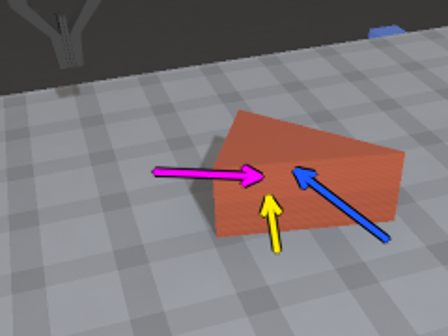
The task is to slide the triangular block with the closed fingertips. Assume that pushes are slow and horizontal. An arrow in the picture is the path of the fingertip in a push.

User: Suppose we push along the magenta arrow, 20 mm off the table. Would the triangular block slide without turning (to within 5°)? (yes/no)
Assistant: yes
